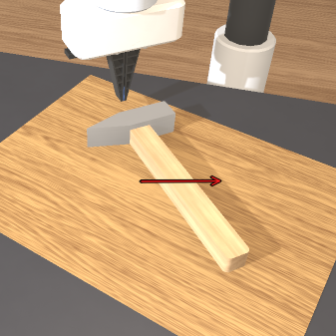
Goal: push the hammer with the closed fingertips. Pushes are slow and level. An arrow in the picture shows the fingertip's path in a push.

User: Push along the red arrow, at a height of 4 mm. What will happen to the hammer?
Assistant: It slides, and turns counterclockwise by about 35° (seen from above).
